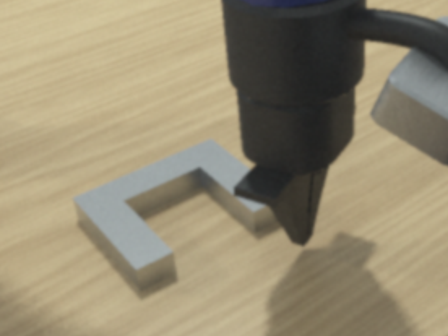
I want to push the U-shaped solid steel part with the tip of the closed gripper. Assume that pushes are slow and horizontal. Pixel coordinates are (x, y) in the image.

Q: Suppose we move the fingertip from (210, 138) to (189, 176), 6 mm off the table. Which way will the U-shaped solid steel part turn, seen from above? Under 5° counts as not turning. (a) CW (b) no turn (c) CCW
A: a
